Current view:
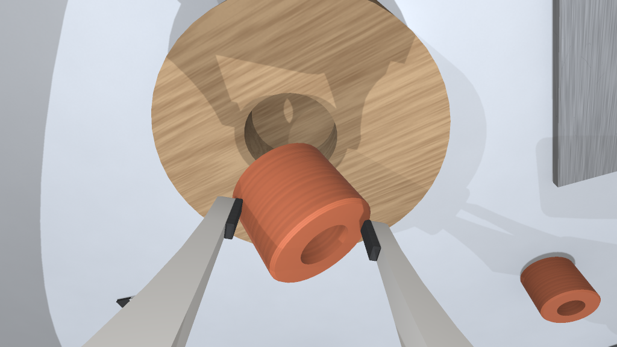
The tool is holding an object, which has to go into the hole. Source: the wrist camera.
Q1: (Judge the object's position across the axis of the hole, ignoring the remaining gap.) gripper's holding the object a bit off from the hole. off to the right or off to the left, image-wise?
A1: to the left

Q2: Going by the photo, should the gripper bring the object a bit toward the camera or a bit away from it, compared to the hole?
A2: A bit toward the camera, 6.5 mm.

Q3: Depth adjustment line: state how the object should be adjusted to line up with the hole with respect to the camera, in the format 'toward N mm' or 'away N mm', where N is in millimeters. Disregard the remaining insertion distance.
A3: toward 6.5 mm

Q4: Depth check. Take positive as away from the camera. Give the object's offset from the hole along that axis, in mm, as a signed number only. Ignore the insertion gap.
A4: +6.5

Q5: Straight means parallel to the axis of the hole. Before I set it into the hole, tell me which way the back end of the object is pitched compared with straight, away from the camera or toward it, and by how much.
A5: Away from the camera by 7°

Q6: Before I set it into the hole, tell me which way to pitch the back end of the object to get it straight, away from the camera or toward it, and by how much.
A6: Toward the camera by 7°

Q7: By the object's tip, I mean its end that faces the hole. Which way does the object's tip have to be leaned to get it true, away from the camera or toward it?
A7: Away

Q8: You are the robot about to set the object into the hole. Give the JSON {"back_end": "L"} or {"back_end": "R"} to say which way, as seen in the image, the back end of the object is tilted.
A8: {"back_end": "R"}
